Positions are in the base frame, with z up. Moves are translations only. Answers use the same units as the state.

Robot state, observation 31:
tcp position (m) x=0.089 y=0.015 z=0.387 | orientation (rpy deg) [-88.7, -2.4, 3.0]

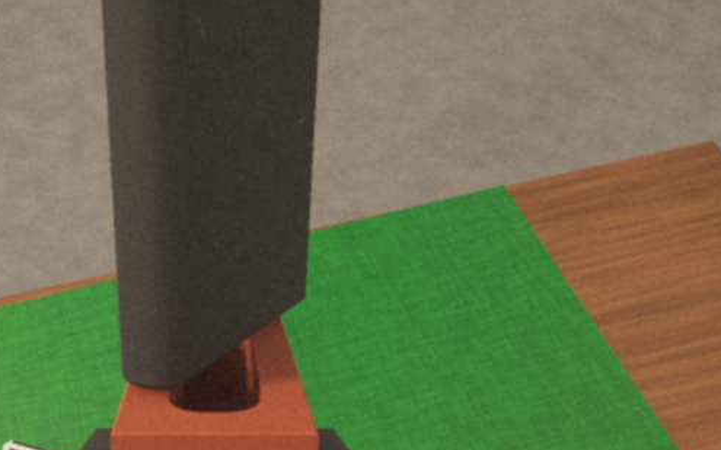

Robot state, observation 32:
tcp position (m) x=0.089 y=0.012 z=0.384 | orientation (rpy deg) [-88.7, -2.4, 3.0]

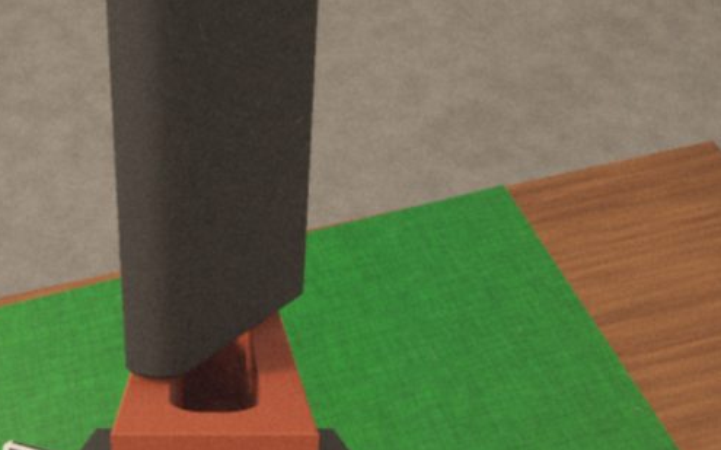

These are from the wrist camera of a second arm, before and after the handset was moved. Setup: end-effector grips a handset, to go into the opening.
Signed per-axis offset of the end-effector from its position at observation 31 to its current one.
x=0.000 y=-0.003 z=-0.003
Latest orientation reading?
[-88.7, -2.4, 3.0]
